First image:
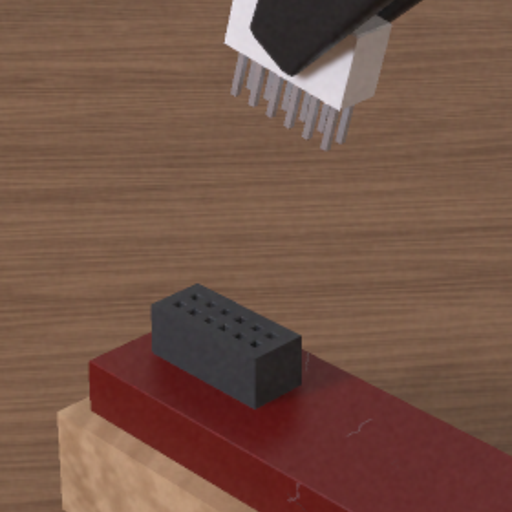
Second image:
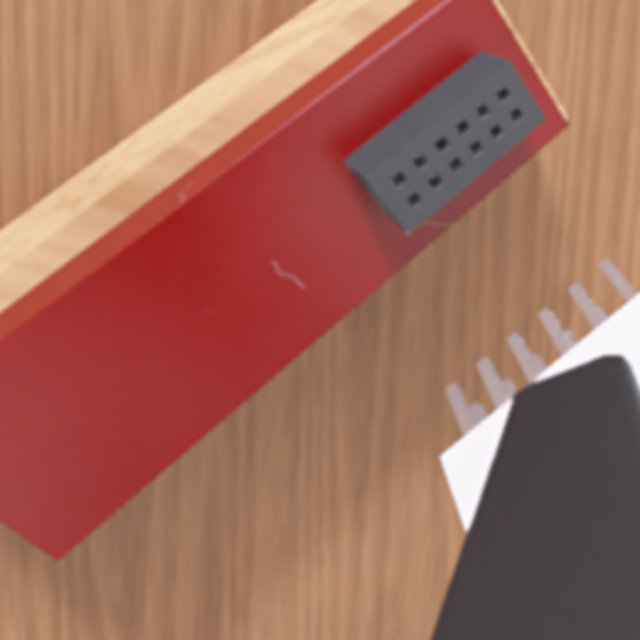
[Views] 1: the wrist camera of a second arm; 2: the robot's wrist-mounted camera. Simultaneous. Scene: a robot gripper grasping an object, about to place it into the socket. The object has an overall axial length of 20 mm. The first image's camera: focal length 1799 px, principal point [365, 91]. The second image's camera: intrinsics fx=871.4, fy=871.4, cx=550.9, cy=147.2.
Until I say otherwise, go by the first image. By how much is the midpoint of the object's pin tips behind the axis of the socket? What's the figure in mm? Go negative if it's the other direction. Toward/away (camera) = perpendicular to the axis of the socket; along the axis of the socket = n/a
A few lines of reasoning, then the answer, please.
The first image: leading end at [287, 117], socket at [225, 319]
The second image: leading end at [540, 337], socket at [459, 146]
Let g be the gap along the axis, d the offset away from the first image's camera, and s the offset to the right in the first image
s ≈ 9.6 mm
In the first image it looks 29.1 mm out along the axis: 0.87 g + 0.49 d - 0.01 s = 29.1
In the second image it looks 14.7 mm out along the axis: 0.46 g + 0.82 d + 0.34 s = 14.7
Solving: g = 37.6 mm, d = -7.1 mm
=> -7.1
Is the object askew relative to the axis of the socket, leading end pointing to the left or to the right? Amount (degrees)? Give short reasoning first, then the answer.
Leading end at [287, 117]
10 mm back along its center line: [301, 58]
If it were straight, that would be at [287, 53]
The difference has a component of 13.4 px to the right
At about 6.96 px/mm, that's 13.4 / 6.96 = 1.9 mm
Its rear end leans asin(1.9 / 10) = 11° that way, so its leading end points to the left
=> left, 11°
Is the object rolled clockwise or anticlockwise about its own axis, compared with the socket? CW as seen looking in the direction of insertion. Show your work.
Across its leading end, its midline runs from [240, 89] to [335, 146]
Matched to the socket, that would run from [244, 88] to [331, 148]
So it's rolled about 6° anticlockwise
=> anticlockwise
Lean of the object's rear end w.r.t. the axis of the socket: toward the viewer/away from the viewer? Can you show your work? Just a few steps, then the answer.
If it were straight, the object would be seen about 67° from end-on
It's seen about 61° from end-on
Its rear end leans 67 - 61 = 6° toward the viewer, so its leading end points away from the viewer
=> toward
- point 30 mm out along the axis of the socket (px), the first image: [222, 145]
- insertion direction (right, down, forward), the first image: [-0.02, 0.92, 0.38]
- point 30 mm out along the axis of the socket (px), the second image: [580, 213]
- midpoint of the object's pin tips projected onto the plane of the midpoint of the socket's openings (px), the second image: [397, 217]
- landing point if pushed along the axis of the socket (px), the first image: [286, 341]
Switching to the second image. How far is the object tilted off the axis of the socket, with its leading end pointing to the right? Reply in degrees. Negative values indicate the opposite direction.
9
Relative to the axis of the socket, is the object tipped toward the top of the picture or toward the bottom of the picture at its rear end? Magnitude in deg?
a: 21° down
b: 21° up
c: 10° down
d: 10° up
c
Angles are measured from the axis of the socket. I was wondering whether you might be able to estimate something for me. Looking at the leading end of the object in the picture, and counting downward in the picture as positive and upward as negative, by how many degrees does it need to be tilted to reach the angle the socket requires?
+10°
